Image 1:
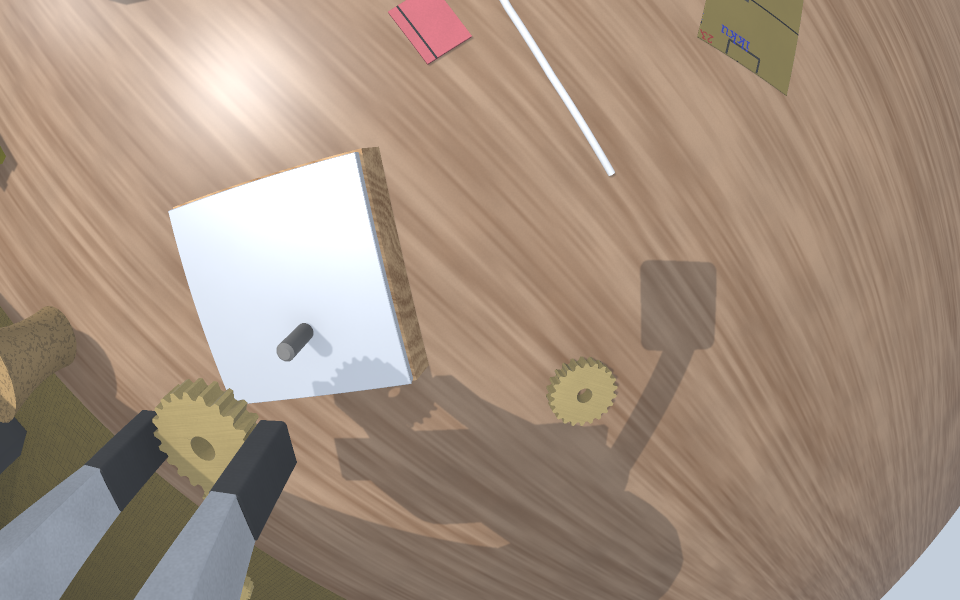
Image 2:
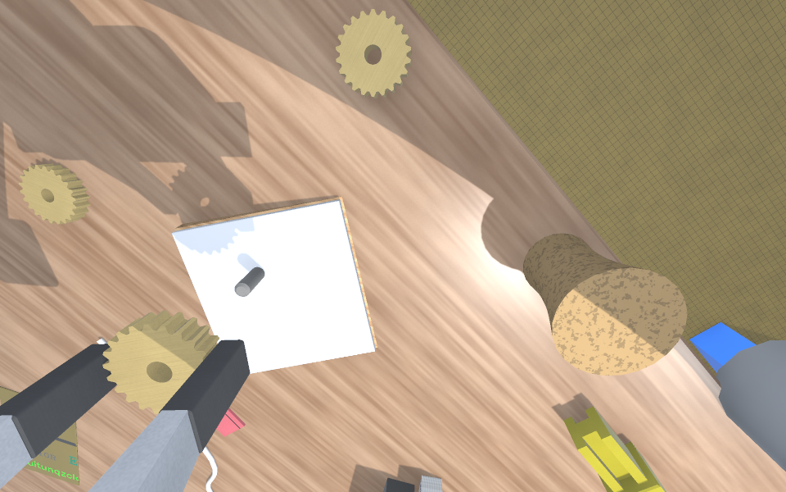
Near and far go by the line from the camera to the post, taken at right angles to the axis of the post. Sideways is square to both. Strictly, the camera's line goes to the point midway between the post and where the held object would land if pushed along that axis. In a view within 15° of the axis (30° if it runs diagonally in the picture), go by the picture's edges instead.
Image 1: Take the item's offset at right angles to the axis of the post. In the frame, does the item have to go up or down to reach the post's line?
It has to go up in the frame.
